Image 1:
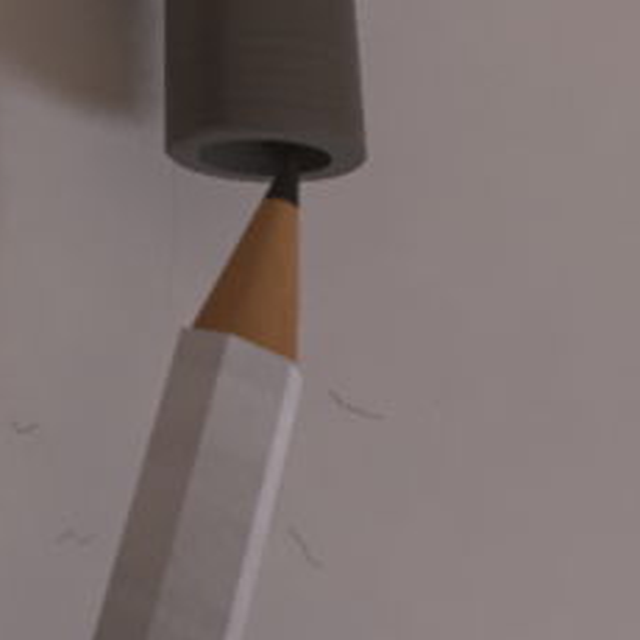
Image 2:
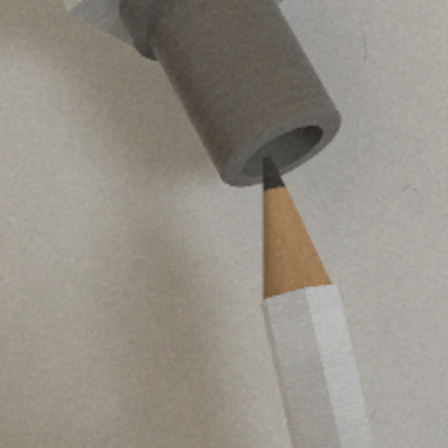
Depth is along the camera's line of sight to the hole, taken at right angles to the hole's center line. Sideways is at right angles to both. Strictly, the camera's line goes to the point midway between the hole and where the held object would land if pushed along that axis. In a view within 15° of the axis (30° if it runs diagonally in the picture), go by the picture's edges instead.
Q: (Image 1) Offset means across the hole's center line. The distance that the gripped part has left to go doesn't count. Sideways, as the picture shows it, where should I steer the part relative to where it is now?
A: Further left
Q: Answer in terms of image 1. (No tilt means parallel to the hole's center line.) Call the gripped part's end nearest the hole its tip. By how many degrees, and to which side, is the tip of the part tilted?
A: 15° to the right
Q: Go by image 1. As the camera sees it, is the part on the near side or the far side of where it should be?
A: the near side
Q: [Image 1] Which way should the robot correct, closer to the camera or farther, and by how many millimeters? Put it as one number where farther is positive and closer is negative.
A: +7.5 mm
